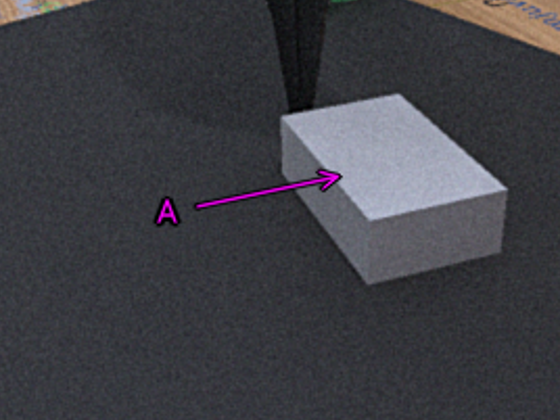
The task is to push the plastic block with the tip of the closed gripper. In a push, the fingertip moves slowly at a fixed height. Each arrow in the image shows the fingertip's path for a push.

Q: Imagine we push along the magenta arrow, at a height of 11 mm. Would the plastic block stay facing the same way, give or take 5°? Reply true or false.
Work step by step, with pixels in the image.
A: The push goes from (197, 206) to (337, 176).
In the image, it goes mostly right.
The center of mass is at (384, 180). Projected to the push's height, it's at (384, 187).
The push's line passes above the center of mass.
Pushing right, above the center of mass, turns it clockwise.
Answer: false
